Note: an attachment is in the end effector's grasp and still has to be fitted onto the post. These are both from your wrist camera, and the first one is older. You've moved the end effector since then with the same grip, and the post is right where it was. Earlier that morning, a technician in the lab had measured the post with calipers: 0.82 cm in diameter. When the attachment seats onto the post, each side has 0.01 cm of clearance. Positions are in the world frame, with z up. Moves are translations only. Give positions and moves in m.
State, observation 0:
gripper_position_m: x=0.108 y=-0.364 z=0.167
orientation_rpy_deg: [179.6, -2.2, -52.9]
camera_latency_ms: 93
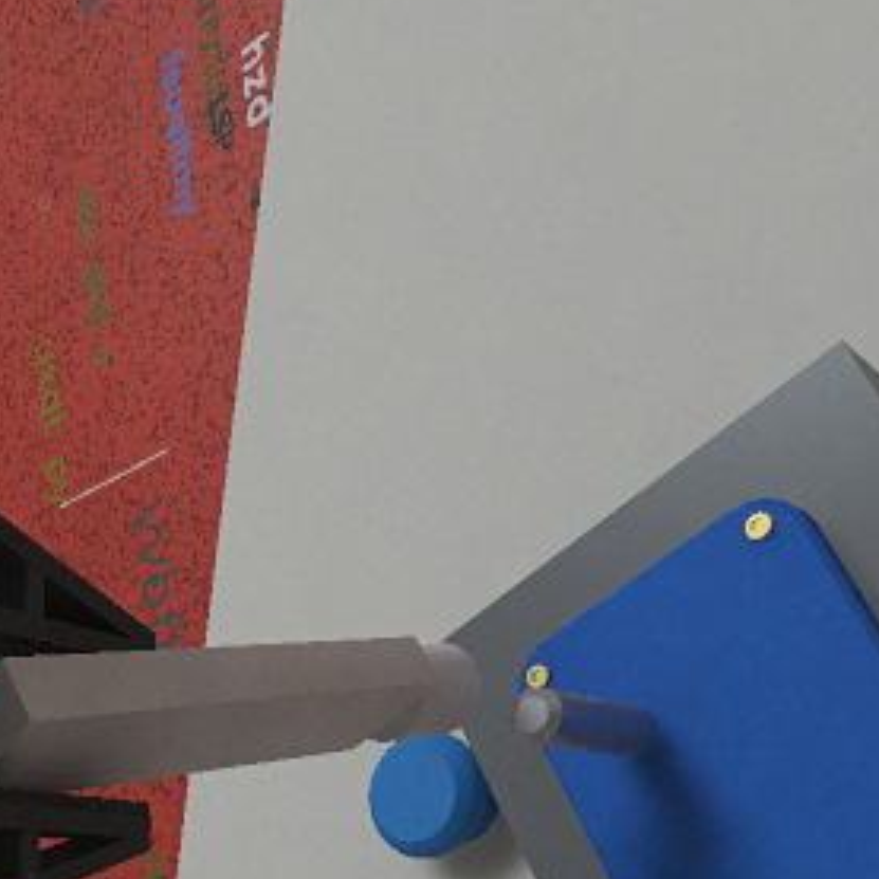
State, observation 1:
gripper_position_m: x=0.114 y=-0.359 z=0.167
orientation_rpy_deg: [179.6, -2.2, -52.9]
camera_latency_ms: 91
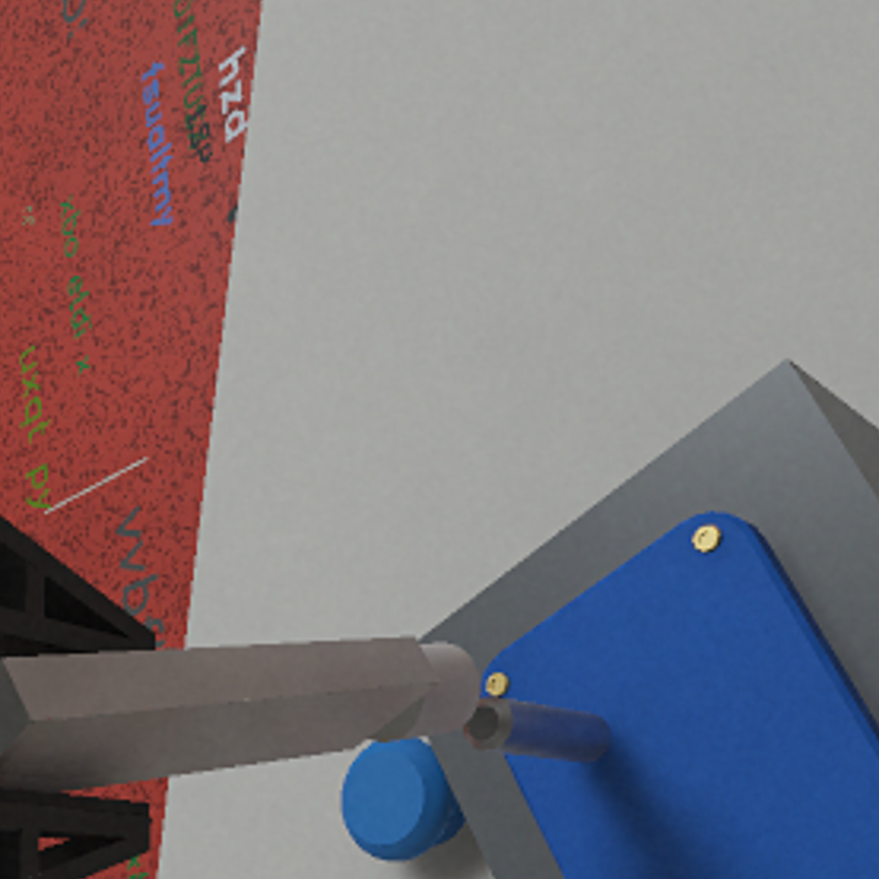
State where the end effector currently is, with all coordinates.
x=0.114 y=-0.359 z=0.167

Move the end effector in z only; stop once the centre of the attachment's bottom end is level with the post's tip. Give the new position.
x=0.114 y=-0.359 z=0.161

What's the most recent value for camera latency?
91 ms

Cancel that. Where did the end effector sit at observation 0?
x=0.108 y=-0.364 z=0.167
